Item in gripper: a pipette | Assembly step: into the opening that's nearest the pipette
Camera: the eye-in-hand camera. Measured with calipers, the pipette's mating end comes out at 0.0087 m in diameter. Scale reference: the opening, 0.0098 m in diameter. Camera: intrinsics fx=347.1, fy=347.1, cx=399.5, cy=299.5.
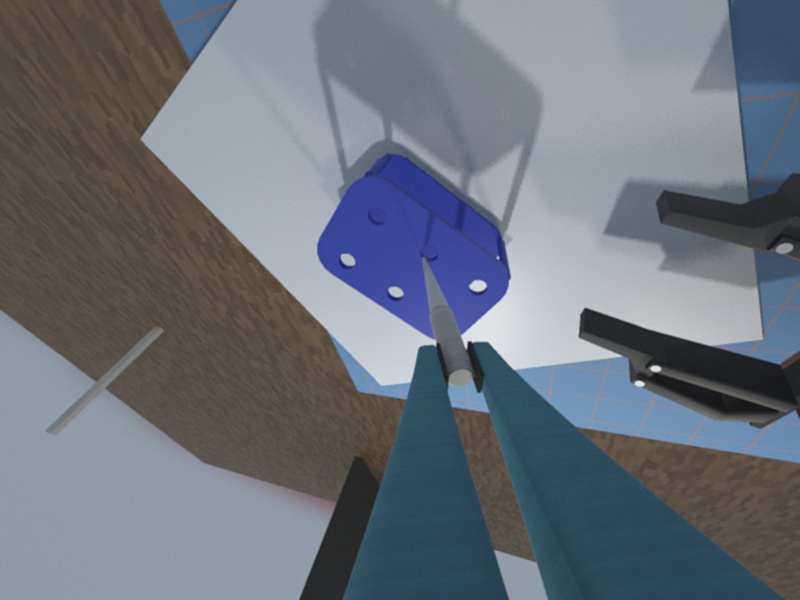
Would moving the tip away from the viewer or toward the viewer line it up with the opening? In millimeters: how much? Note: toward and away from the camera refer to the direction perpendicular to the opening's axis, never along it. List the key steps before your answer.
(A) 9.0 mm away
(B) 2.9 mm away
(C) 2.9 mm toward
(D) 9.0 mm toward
Tip at [423, 258], opening at [429, 253]
Gap along the axis ≈ 1.2 mm
Pushed straight in, it lands at [423, 257]
Its miss has a component of 4.9 px away from the viewer
Scale that way ≈ 1.69 px/mm
Offset = 4.9 / 1.69 = 2.9 mm
Answer: C
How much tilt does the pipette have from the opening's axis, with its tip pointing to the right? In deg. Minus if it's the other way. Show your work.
Tip at [423, 258]
50 mm back along its center line: [440, 312]
If it were straight, that would be at [409, 311]
The difference has a component of 29.9 px to the right
At about 2.42 px/mm, that's 29.9 / 2.42 = 12.4 mm
Its tail end leans asin(12.4 / 50) = 14° that way, so its tip points to the left
Answer: -14
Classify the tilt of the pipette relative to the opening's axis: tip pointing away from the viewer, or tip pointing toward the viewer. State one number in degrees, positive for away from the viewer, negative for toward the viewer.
3
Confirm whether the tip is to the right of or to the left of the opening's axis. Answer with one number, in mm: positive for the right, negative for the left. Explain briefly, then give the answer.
Tip at [423, 258], opening at [429, 253]
Gap along the axis ≈ 1.2 mm
Pushed straight in, it lands at [423, 257]
Its miss has a component of 4.2 px to the left
Scale that way ≈ 1.87 px/mm
Offset = 4.2 / 1.87 = 2.2 mm
Answer: -2.2
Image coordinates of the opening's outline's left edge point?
[420, 251]
